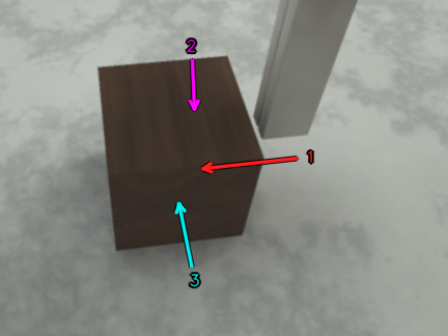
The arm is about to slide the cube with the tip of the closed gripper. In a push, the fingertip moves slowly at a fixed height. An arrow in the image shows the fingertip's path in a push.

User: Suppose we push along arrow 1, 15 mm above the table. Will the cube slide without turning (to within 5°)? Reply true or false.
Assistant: true
